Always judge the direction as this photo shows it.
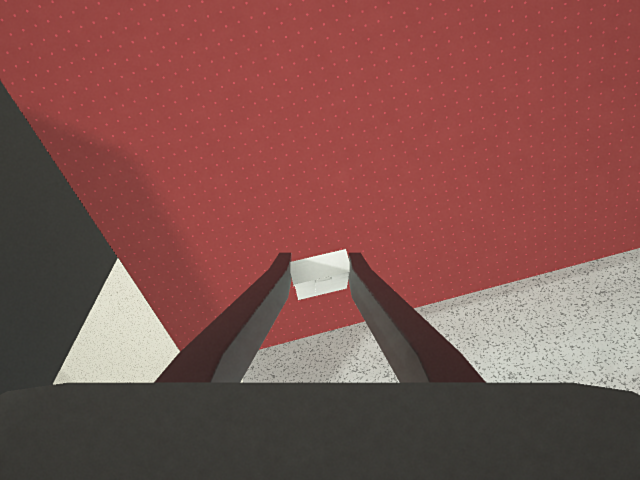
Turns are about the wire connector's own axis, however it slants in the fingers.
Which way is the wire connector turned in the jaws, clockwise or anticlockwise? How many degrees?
14° anticlockwise
